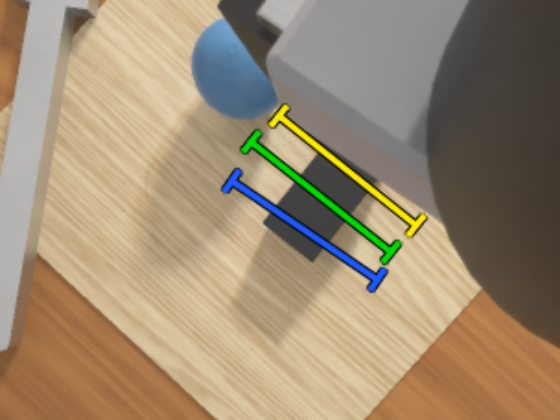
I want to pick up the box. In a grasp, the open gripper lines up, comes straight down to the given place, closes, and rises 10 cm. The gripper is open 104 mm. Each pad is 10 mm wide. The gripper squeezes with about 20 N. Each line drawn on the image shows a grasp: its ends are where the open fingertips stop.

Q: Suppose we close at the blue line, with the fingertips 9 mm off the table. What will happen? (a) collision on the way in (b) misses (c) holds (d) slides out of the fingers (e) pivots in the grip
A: c
